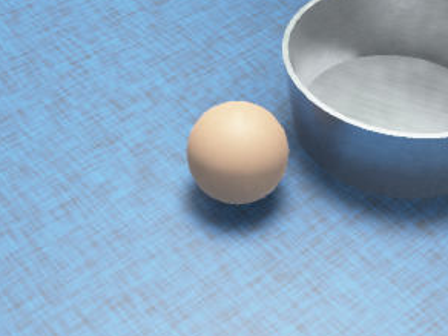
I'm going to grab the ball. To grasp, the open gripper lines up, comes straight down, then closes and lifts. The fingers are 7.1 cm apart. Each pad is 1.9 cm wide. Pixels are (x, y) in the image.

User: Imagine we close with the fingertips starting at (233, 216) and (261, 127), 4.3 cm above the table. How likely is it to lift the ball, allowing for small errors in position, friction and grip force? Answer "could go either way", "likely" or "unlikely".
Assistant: unlikely
